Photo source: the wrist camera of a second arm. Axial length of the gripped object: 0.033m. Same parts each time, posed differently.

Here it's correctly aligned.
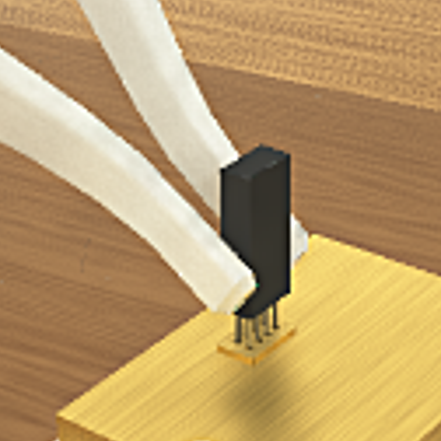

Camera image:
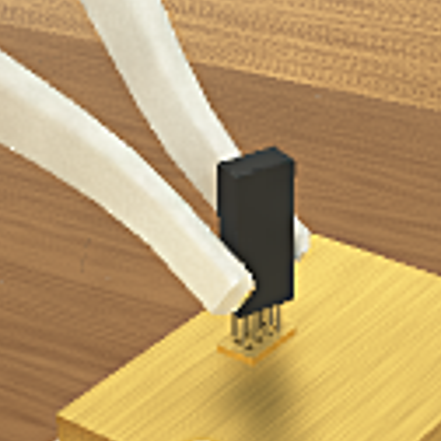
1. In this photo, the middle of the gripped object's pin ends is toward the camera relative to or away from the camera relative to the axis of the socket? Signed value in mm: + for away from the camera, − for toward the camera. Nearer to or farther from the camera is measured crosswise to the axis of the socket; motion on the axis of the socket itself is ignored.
0.0

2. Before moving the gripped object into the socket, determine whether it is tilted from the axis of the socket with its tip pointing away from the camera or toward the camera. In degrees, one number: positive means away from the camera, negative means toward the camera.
0

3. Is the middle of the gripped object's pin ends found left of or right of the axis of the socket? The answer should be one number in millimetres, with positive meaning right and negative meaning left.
0.0

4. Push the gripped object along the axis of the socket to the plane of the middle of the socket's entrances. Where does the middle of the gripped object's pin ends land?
[257, 334]

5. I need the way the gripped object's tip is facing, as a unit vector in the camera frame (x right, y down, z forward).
[0.04, 0.77, 0.64]

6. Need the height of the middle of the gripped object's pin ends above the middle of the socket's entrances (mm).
0.2 mm

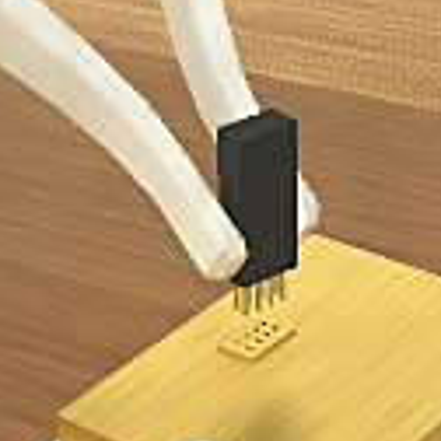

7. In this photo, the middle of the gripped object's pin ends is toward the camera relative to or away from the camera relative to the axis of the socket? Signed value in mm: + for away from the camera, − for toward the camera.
-4.0

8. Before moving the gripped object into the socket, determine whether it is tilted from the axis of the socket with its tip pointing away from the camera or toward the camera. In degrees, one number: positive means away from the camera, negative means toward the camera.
1

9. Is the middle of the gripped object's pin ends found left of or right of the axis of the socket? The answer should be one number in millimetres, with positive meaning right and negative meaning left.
0.6

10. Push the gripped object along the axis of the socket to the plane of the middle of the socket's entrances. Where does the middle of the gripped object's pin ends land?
[260, 347]

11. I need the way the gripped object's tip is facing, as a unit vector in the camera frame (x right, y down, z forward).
[0.05, 0.76, 0.65]

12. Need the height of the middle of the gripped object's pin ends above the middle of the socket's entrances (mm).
8.6 mm

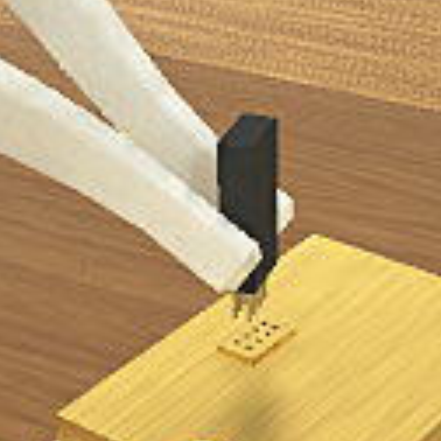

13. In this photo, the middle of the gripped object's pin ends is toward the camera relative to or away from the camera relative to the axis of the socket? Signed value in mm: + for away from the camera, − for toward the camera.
-2.3

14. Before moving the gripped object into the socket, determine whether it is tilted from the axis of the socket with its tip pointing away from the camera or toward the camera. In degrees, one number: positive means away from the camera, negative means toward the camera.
0

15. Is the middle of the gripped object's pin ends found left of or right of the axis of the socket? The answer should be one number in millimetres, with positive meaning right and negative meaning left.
-1.1

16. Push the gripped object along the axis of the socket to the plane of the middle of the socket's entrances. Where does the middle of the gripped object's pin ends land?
[250, 341]

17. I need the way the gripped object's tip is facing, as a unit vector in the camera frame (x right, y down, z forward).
[0.04, 0.77, 0.64]

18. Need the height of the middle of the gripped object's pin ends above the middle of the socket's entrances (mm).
6.7 mm

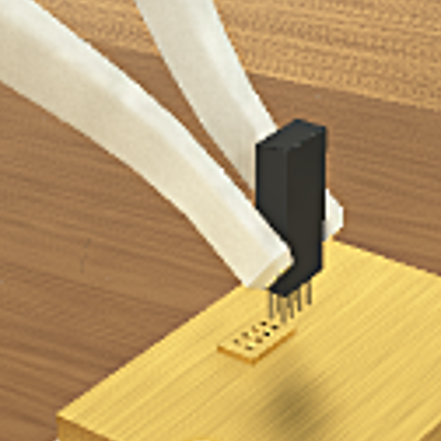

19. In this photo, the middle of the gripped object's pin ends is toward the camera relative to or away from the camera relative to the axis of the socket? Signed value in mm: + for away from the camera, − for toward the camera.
0.6

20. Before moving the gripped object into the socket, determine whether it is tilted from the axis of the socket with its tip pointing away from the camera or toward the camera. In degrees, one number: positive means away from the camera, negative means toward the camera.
0

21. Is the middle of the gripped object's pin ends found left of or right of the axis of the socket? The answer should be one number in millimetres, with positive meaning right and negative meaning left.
5.8

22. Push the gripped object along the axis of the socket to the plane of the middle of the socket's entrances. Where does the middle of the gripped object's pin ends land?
[289, 332]

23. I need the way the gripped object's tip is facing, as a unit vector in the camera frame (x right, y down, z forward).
[0.04, 0.77, 0.64]

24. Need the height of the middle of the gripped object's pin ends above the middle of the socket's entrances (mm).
4.3 mm

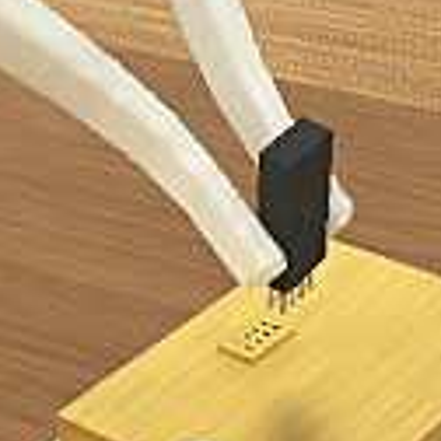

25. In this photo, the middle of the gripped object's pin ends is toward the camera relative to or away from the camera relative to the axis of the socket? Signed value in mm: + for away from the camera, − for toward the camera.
-3.0

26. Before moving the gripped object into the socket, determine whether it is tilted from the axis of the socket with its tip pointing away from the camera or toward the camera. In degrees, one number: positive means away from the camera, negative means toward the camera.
13

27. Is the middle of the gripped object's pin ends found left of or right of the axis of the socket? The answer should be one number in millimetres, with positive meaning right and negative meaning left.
5.9

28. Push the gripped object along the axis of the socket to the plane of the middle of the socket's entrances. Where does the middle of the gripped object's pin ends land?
[290, 343]

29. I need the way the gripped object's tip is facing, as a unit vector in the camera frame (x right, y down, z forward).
[0.03, 0.61, 0.79]

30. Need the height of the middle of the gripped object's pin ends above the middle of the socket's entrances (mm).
9.2 mm

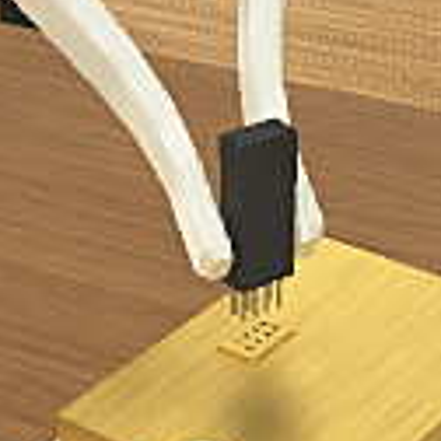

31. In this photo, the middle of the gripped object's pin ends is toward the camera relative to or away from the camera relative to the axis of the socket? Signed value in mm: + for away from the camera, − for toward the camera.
-0.1

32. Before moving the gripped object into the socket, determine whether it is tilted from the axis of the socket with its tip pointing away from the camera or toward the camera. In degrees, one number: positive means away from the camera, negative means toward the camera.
-1

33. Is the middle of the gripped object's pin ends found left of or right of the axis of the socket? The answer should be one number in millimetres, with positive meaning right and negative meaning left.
0.0

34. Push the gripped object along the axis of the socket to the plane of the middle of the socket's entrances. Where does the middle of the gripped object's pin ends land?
[256, 334]

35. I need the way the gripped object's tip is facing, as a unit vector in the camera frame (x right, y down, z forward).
[0.02, 0.79, 0.62]

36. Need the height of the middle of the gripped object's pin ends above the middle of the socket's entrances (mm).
4.9 mm

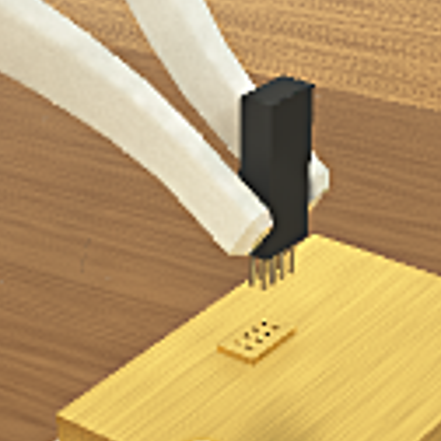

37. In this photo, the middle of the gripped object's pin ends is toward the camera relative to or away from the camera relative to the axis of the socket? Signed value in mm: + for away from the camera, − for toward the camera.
-3.3

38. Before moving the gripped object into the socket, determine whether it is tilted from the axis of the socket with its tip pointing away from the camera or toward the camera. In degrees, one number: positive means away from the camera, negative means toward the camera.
-2

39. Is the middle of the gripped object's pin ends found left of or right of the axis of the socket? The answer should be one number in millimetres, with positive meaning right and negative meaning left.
2.6

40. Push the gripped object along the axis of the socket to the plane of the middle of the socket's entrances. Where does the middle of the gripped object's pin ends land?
[271, 344]

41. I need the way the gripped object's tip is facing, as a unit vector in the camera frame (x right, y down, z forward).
[0.01, 0.80, 0.60]

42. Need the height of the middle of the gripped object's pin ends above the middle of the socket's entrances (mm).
13.1 mm
